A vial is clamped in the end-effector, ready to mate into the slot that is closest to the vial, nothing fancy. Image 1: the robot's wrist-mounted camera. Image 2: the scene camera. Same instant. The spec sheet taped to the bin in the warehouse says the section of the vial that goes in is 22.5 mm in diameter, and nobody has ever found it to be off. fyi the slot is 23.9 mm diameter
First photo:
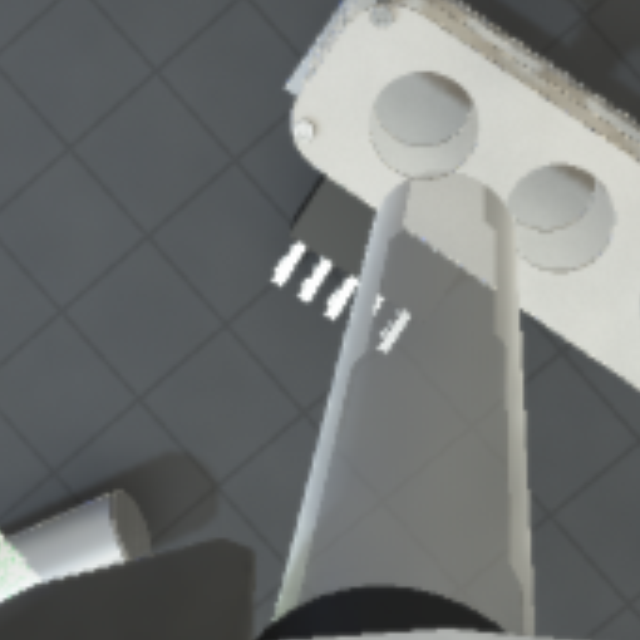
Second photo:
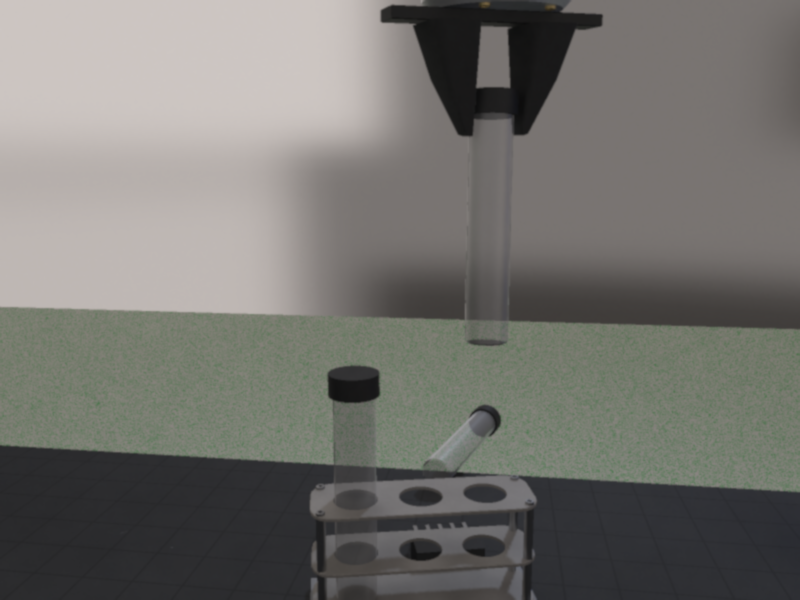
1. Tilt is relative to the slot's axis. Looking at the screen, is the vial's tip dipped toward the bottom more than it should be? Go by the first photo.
No
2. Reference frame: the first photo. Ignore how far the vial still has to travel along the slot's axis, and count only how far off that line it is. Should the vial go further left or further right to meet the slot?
left
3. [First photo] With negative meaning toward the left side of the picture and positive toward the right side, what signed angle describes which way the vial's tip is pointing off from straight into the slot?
+3°
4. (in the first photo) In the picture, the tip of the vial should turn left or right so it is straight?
left
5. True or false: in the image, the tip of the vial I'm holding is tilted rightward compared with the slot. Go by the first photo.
True
